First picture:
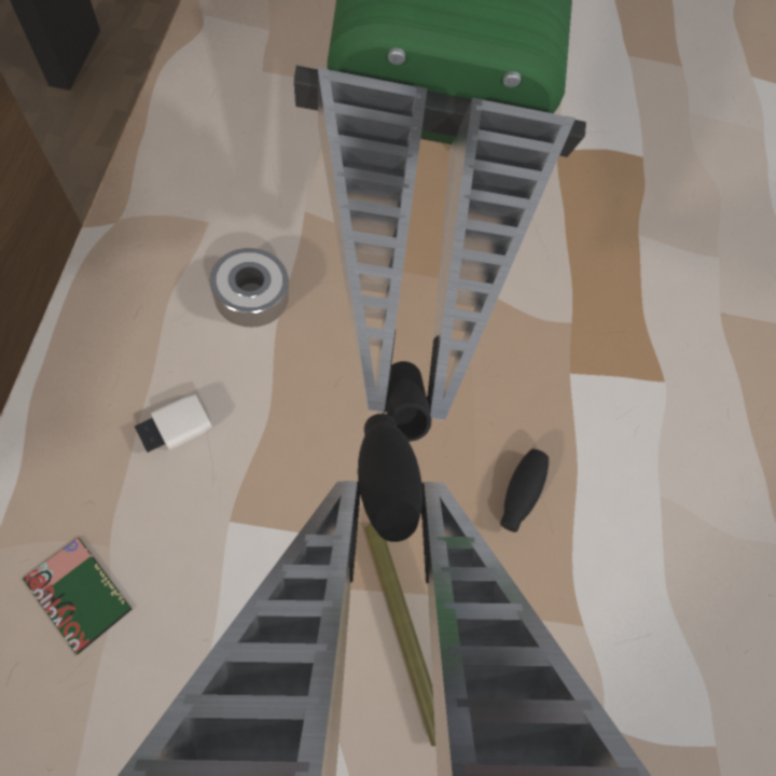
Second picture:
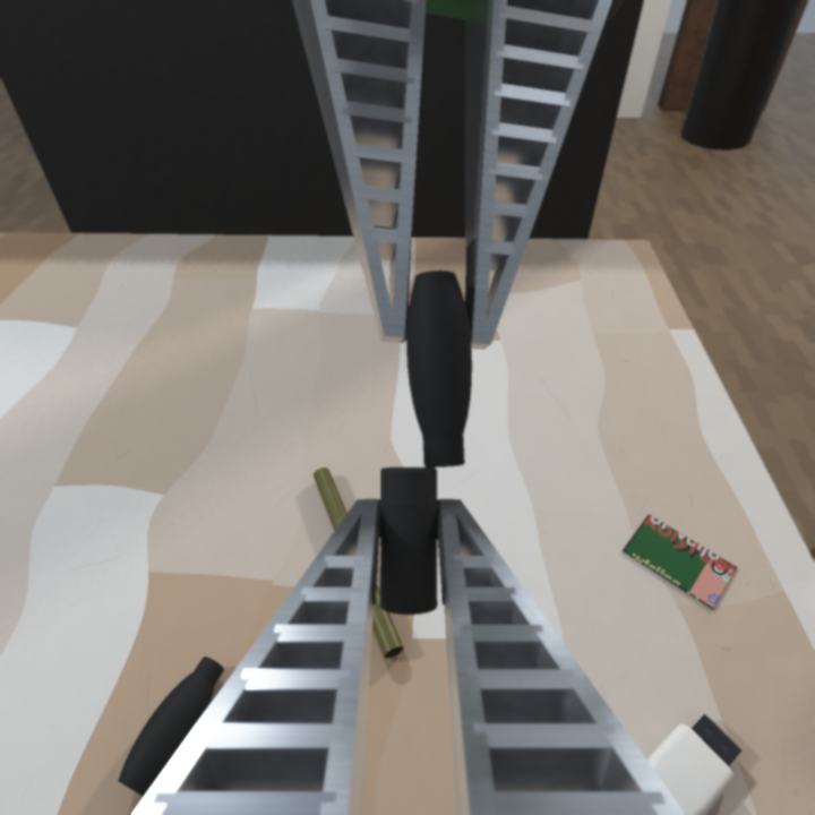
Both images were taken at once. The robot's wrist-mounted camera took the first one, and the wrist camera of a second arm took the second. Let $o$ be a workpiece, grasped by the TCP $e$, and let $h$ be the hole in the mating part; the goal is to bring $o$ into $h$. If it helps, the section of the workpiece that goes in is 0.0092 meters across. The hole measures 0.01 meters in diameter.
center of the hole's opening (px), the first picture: (409, 423)
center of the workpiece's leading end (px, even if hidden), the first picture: (380, 427)
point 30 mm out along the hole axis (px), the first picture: (419, 488)
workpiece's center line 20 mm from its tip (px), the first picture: (386, 465)
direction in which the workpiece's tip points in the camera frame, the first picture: [-0.10, -0.38, 0.92]
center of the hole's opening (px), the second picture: (408, 467)
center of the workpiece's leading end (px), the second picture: (444, 465)
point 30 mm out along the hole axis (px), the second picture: (408, 332)
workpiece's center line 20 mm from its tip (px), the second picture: (440, 375)
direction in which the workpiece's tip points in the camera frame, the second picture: [0.05, 1.00, -0.02]
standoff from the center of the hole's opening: 0.5 mm
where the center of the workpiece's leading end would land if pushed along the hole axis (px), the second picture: (444, 467)
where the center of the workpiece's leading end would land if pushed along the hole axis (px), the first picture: (380, 426)
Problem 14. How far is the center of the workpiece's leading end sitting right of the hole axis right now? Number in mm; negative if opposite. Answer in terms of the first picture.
-8.2
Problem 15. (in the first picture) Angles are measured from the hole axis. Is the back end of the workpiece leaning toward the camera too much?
Yes
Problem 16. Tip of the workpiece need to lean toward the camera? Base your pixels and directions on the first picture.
Yes
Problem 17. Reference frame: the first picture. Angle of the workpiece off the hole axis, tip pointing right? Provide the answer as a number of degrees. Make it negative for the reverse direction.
-3
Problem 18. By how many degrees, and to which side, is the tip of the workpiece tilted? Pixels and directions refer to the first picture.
3° to the left
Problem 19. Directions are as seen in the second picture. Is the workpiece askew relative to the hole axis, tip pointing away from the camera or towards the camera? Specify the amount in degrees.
3° away
